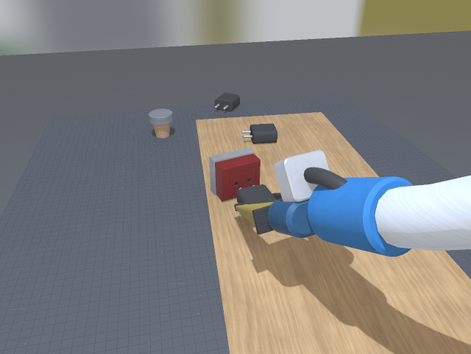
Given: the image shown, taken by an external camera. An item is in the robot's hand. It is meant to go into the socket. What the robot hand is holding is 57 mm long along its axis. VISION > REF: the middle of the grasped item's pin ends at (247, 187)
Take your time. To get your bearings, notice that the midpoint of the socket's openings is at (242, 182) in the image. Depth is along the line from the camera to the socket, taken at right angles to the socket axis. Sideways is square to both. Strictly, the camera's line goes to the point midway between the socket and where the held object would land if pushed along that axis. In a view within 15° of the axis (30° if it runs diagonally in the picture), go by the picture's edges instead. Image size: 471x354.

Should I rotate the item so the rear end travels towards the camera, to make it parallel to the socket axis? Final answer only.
no
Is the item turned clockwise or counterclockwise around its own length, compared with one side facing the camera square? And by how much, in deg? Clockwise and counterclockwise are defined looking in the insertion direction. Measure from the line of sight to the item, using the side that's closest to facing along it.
clockwise, 30°
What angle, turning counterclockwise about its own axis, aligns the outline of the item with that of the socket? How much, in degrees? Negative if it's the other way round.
0
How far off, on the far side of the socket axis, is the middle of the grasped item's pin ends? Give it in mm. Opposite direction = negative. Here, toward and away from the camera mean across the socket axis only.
+1.2
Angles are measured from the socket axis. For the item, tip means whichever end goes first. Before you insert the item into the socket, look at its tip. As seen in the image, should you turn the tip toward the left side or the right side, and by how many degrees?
The left side, 4 degrees
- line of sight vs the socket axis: 41°
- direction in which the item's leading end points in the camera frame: [-0.33, -0.47, 0.81]
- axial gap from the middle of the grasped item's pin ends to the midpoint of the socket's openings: 12.3 mm
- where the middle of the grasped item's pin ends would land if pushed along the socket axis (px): (242, 183)
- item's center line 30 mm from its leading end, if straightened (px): (258, 199)
